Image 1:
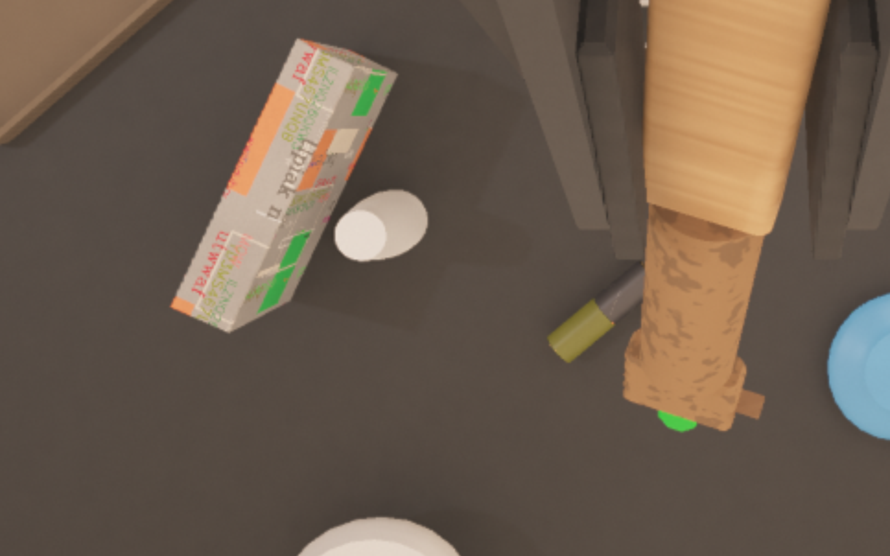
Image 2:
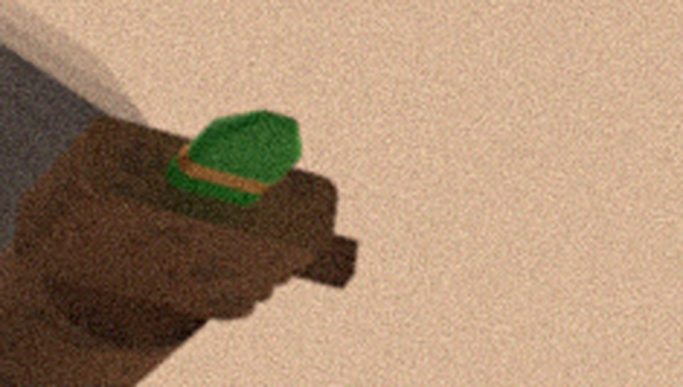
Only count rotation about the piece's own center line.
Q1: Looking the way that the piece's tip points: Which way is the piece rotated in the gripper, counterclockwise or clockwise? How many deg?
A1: Clockwise, 16.7°
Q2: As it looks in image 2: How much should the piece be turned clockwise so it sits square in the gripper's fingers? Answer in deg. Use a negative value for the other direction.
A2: 16.7
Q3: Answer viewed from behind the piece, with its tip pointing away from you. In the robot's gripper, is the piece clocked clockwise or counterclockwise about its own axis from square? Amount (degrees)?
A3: Clockwise, 16.7°
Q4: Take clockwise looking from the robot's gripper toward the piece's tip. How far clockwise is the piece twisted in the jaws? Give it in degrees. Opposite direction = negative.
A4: 16.7
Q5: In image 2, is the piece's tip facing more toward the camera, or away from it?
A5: Toward
